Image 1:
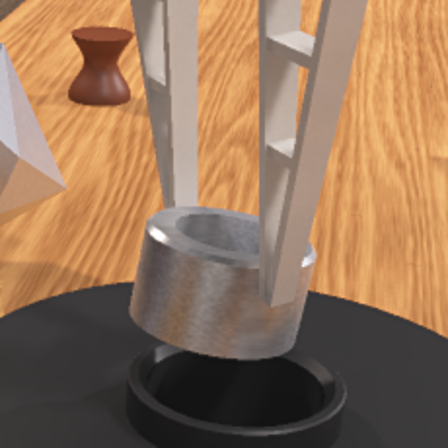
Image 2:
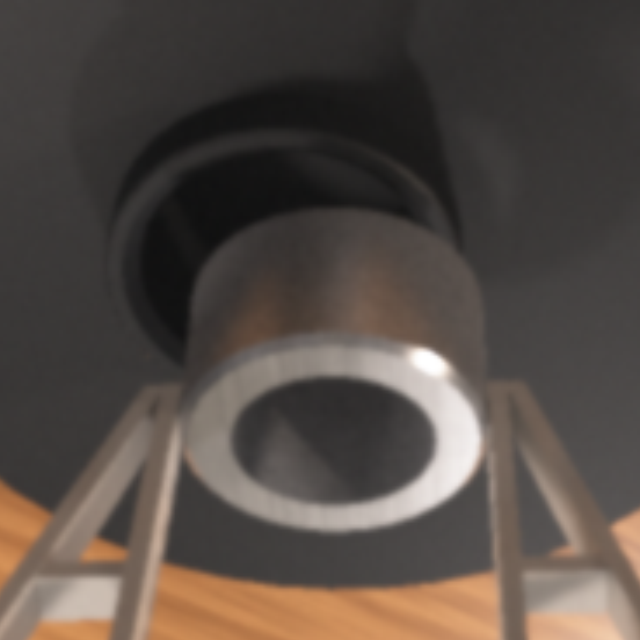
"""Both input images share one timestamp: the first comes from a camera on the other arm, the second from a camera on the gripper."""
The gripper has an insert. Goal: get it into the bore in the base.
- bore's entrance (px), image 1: [236, 378]
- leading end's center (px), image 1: [211, 323]
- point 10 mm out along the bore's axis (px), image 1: [241, 327]
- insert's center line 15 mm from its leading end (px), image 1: [229, 244]
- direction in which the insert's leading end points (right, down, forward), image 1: [-0.14, 0.89, 0.43]
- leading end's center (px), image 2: [338, 311]
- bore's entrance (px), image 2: [284, 278]
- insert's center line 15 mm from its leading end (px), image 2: [334, 425]
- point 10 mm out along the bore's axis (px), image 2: [279, 339]
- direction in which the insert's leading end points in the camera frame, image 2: [-0.02, -0.66, 0.75]
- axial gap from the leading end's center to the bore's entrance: 8.5 mm
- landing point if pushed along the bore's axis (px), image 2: [340, 260]
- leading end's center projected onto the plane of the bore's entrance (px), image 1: [207, 365]
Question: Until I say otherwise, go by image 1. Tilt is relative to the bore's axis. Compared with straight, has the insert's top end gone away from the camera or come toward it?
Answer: Away
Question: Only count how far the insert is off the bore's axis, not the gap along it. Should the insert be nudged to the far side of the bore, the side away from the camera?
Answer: No
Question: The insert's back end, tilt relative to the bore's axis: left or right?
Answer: right
